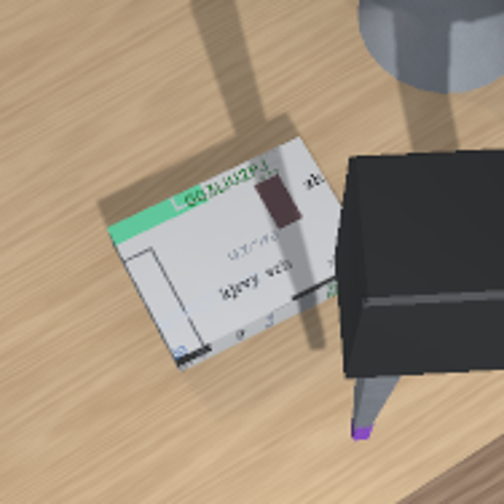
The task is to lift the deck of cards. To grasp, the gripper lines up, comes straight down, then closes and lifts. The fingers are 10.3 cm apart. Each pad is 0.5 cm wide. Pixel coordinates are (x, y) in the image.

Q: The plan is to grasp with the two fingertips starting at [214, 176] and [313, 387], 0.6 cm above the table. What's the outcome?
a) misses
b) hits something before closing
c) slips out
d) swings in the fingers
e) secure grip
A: e
